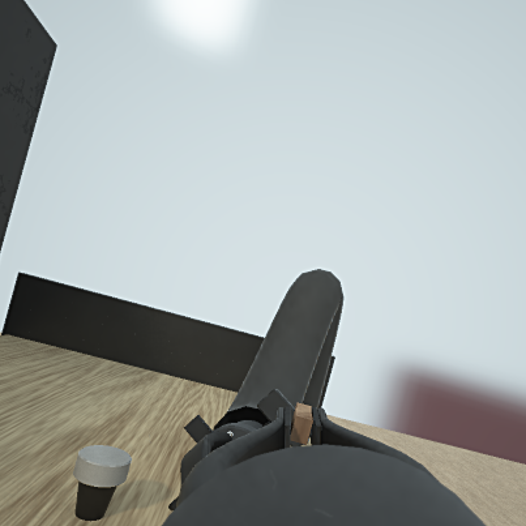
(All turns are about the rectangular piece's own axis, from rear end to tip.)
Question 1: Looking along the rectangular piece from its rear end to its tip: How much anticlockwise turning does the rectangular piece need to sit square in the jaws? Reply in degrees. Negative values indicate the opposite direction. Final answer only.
15
